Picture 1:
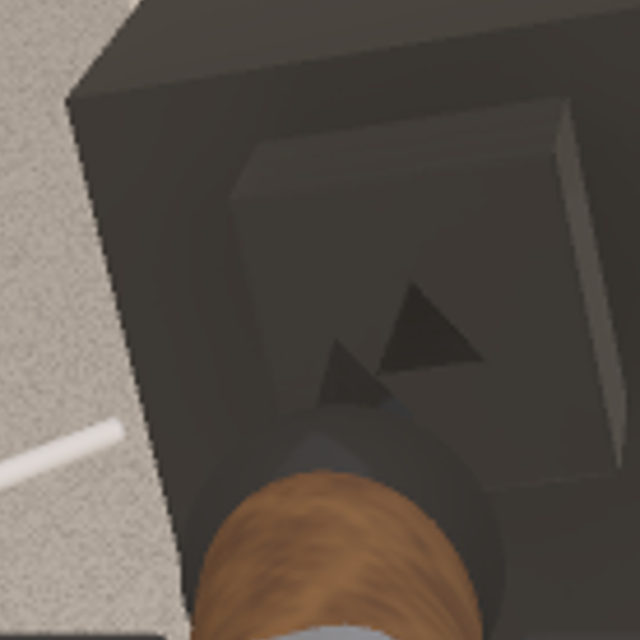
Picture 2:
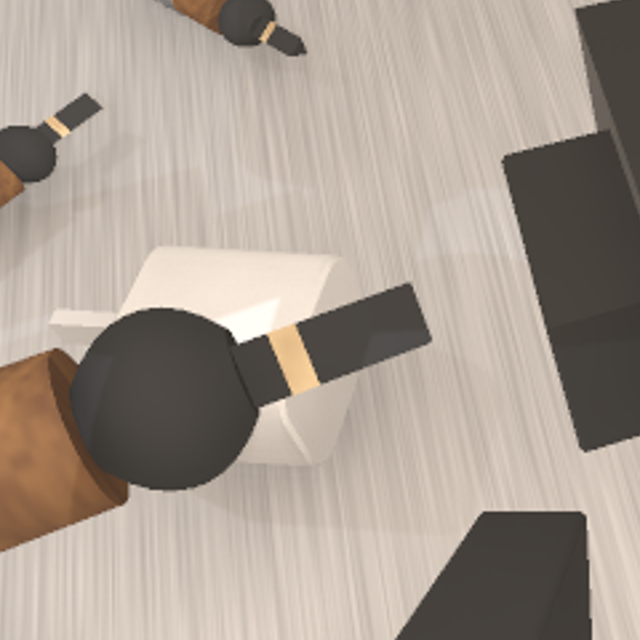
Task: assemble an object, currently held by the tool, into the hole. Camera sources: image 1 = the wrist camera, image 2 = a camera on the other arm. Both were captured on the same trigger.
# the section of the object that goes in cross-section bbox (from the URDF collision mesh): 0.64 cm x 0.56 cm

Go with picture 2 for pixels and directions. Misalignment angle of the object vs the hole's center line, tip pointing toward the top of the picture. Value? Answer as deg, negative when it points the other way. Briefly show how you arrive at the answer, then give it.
Tip at (419, 306)
30 mm back along its center line: (82, 430)
If it were straight, that would be at (83, 397)
The difference has a component of 31.1 px toward the bottom of the picture
At about 11.28 px/mm, that's 31.1 / 11.28 = 2.8 mm
Its tail end leans asin(2.8 / 30) = 5° that way, so its tip points toward the top of the picture
Answer: 5

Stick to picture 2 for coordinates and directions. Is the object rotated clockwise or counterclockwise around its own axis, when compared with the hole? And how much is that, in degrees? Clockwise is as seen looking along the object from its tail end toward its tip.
counterclockwise, 3 deg

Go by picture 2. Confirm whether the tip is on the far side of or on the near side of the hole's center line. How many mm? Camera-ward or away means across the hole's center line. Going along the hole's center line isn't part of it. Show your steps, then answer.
Picture 2: tip at (419, 306), hole at (541, 307)
Picture 1: tip at (351, 394), hole at (424, 340)
Let g be the gap along the axis, d the offset away from picture 2's camera, and s the offset downward in picture 2
s ≈ -3.3 mm
In picture 2 it looks 10.9 mm out along the axis: 1.0 g - 0.01 d = 10.9
In picture 1 it looks 4.3 mm out along the axis: 0.42 g + 0.89 d + 0.17 s = 4.3
Solving: g = 10.9 mm, d = 0.3 mm
Answer: far side, 0.3 mm

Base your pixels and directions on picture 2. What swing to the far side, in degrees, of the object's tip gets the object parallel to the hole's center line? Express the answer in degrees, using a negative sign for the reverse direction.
-6
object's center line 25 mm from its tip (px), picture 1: (341, 588)
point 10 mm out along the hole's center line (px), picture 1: (404, 409)
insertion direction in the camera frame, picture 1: [0.13, -0.28, 0.95]
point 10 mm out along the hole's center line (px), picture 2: (437, 336)
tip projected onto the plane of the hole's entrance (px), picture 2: (532, 275)
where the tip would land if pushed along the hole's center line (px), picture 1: (375, 320)
